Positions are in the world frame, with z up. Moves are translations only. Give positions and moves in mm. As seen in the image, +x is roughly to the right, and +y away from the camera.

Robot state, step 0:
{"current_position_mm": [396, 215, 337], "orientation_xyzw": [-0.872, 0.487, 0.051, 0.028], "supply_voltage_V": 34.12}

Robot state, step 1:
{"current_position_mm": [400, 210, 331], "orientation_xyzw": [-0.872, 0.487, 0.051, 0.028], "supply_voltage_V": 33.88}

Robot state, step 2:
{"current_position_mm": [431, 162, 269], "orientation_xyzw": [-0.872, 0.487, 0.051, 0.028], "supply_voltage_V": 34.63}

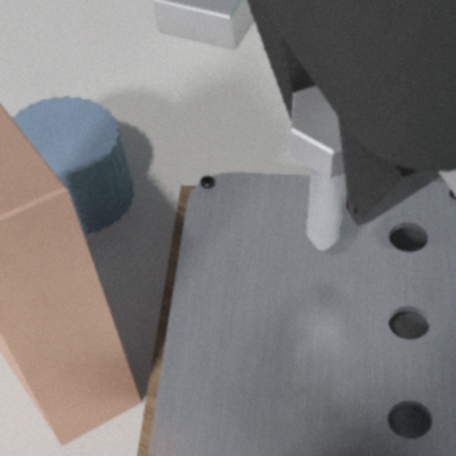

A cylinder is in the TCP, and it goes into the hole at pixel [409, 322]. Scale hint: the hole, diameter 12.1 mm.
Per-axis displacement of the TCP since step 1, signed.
[31, -48, -62]

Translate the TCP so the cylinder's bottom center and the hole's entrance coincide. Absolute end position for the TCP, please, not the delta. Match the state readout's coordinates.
[457, 143, 259]
